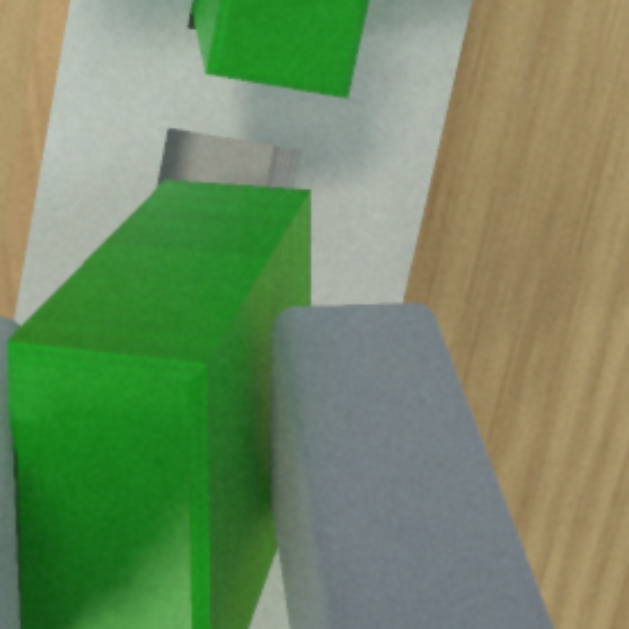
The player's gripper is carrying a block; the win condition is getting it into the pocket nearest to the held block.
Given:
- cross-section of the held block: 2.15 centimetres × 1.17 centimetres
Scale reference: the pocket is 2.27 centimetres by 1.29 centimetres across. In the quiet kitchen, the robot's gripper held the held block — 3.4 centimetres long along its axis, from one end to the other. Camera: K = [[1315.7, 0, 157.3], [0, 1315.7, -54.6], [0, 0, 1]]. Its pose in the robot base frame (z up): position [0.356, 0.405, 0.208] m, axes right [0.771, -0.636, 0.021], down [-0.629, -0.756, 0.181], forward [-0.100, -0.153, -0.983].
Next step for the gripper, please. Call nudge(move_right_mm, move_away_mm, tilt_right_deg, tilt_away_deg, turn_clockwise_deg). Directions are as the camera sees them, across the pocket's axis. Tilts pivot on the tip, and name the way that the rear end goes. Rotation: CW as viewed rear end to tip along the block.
nudge(-1.5, 3.4, 17, 6, 12)
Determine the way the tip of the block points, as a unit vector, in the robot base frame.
[0.20, -0.24, -0.95]
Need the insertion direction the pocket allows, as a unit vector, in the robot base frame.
[0.00, 0.00, -1.00]
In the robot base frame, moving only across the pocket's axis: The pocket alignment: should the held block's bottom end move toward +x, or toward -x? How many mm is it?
-x, 3 mm
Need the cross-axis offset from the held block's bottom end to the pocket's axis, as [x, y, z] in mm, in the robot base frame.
[-3.0, -2.2, 0.0]
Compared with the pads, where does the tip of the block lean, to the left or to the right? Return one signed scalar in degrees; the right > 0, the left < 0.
18
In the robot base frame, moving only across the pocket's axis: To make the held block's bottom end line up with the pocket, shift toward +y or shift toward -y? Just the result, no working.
-y
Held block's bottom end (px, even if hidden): [240, 311]
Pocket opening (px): [212, 250]
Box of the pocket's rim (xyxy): [125, 127, 302, 369]
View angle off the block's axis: 26 deg
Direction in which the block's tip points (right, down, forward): [0.29, -0.12, 0.95]
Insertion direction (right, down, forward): [-0.02, -0.18, 0.98]
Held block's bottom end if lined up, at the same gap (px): [228, 353]
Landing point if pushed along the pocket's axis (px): [223, 215]
